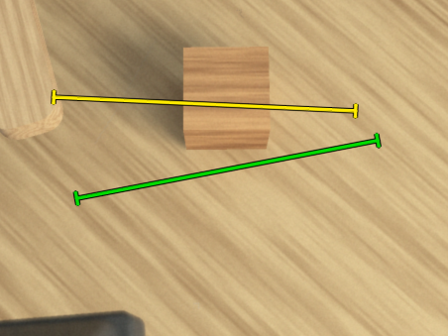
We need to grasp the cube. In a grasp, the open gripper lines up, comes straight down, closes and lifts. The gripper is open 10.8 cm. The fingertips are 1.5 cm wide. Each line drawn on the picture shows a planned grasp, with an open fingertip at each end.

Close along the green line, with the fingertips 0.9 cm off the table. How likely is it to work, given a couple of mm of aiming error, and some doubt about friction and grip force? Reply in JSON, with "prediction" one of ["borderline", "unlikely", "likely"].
{"prediction": "unlikely"}
